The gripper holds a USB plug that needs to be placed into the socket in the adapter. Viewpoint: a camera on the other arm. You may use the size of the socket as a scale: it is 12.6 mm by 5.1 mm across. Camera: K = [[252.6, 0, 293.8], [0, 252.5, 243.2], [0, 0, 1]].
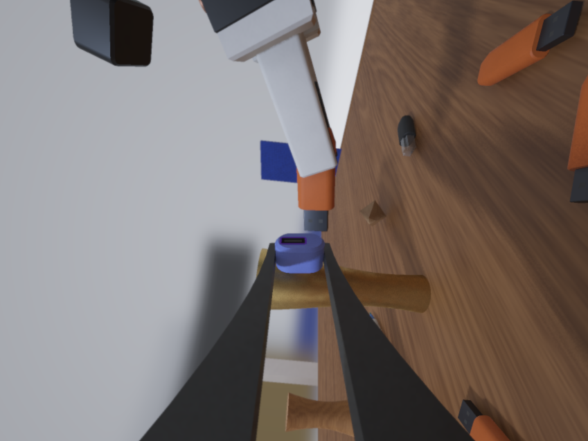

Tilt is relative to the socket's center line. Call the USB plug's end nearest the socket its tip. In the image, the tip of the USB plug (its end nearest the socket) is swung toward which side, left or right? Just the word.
right
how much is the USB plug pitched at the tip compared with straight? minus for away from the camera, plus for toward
+10°
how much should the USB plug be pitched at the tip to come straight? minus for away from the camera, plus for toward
-10°
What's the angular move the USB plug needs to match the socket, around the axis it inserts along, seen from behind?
13 degrees counterclockwise
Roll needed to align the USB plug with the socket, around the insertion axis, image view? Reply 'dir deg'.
ccw 13
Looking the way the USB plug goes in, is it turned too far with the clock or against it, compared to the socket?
With it
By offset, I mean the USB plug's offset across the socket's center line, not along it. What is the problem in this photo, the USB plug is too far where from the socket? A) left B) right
B
